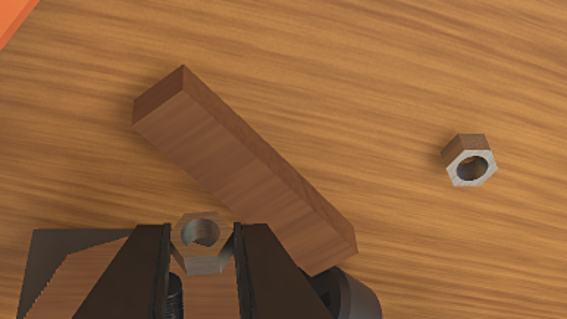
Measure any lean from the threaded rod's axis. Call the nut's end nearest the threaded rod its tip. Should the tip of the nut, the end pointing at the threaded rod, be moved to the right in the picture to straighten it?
No
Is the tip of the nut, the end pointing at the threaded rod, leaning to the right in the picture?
Yes
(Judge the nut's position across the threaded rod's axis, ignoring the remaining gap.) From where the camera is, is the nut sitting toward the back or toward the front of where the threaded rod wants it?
back
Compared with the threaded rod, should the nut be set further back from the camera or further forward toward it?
Further forward
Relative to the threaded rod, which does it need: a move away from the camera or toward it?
toward
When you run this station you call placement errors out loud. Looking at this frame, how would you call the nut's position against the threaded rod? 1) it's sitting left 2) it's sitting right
2
